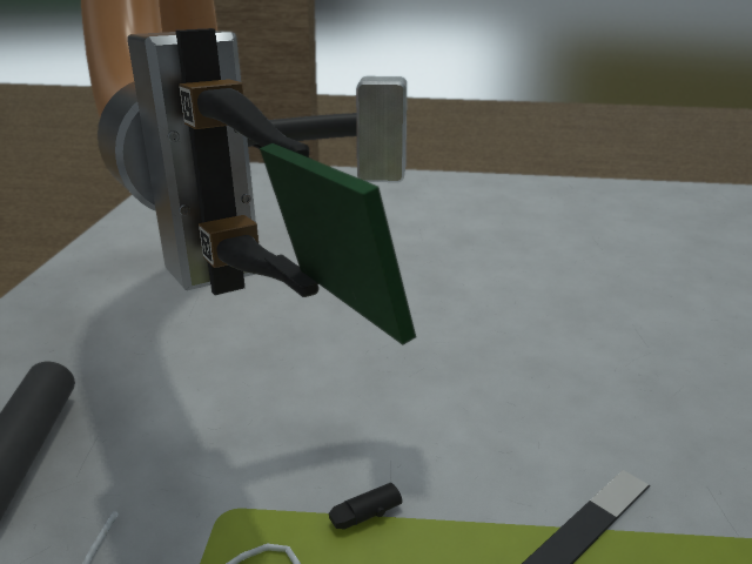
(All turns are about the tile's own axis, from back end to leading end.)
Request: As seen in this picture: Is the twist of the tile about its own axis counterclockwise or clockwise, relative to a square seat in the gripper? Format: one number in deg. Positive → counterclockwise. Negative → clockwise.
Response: +14
